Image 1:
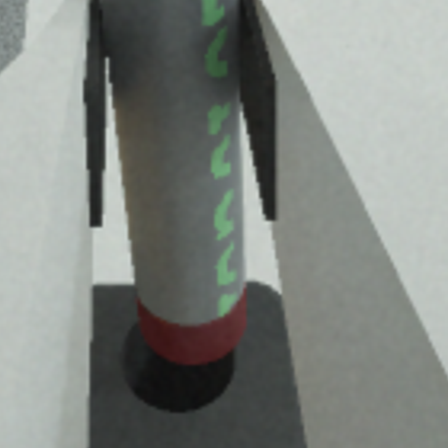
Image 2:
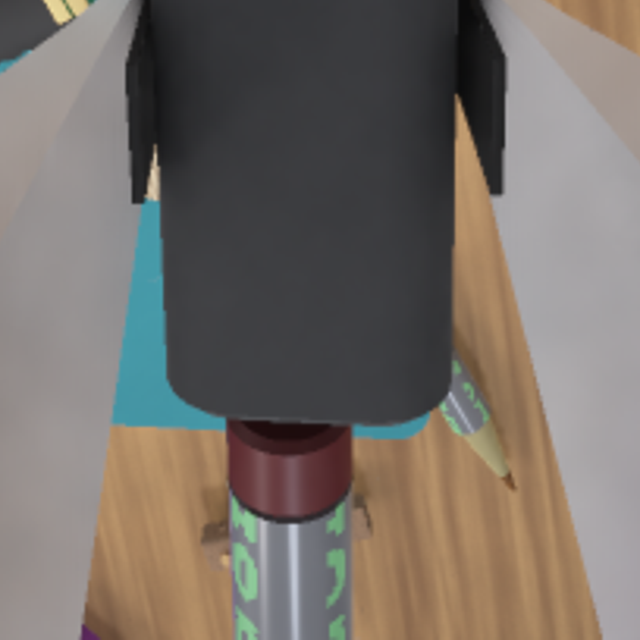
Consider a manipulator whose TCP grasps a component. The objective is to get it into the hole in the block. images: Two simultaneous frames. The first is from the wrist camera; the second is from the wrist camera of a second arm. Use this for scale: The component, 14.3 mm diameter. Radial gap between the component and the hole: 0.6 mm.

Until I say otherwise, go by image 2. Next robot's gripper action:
Move the component 1.3 mm to the right and 2.0 mm further from the camera. Then slide it straight in.
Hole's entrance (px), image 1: (178, 357)
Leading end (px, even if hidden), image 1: (193, 318)
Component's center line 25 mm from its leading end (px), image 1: (183, 199)
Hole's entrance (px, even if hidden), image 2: (298, 331)
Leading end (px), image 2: (288, 401)
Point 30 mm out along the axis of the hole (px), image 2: (302, 556)
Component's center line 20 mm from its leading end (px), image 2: (291, 546)
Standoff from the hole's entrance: 7.4 mm
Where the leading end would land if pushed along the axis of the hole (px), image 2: (287, 343)
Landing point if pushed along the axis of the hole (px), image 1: (193, 349)

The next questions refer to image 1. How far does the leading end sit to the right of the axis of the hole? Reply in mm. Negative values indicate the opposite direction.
2.1
